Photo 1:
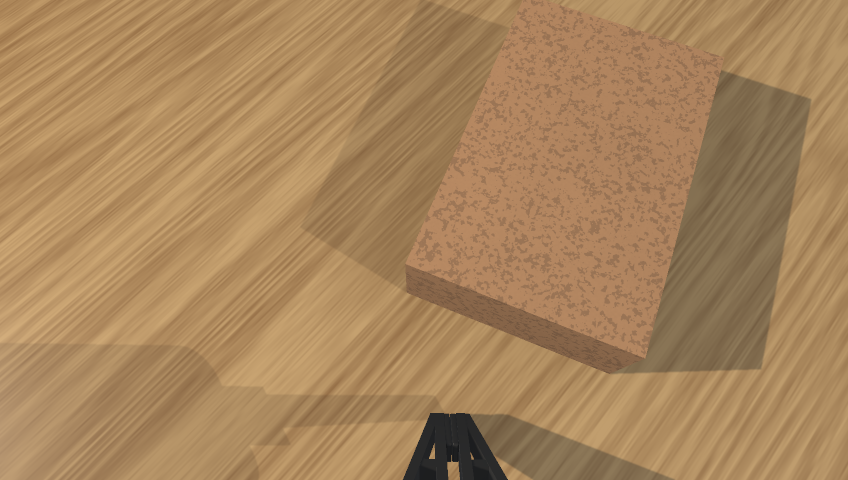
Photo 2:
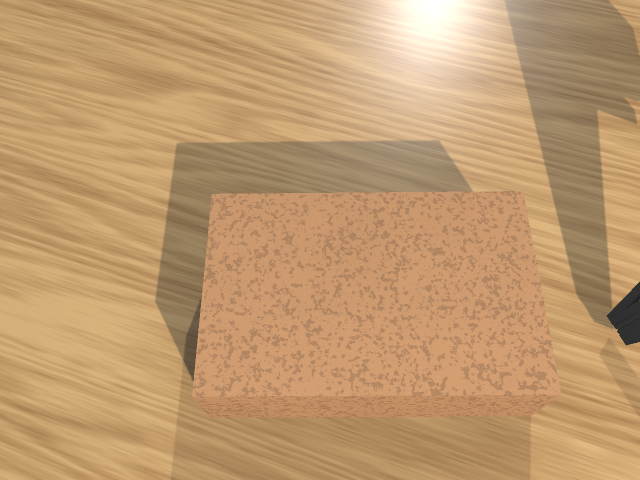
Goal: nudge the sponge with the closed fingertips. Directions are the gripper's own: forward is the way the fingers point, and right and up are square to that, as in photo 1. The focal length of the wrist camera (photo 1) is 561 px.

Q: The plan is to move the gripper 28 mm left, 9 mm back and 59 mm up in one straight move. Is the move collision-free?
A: Yes
